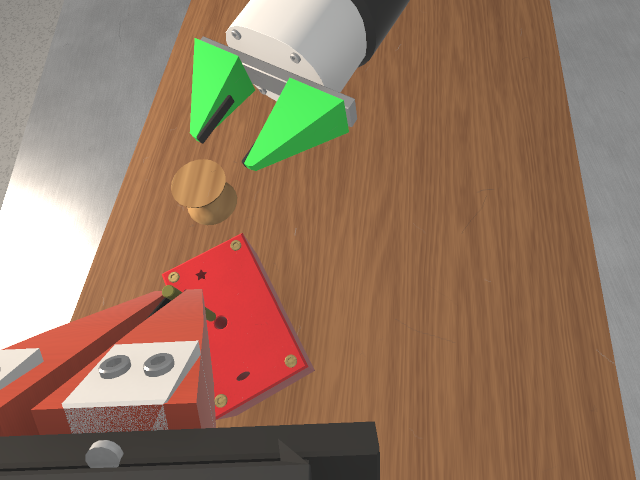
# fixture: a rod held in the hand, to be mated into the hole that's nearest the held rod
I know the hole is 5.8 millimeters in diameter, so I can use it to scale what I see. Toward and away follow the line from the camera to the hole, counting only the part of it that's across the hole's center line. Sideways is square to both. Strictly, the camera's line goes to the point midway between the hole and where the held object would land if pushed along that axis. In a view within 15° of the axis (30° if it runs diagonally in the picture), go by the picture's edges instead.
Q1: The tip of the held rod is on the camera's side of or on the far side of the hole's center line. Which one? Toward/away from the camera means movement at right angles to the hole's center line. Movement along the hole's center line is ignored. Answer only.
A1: far side

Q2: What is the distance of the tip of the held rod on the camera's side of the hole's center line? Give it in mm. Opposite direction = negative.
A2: -1.3

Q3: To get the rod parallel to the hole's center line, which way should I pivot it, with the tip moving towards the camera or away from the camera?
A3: towards

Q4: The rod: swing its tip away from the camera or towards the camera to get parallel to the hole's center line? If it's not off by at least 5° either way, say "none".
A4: none
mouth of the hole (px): (221, 322)
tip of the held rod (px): (211, 316)
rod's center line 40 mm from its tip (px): (174, 295)
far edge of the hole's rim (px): (215, 319)
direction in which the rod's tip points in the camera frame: [0.05, 0.39, 0.92]
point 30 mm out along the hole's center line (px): (195, 309)
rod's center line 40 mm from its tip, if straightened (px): (170, 294)
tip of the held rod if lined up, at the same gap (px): (213, 318)
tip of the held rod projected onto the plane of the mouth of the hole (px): (218, 320)
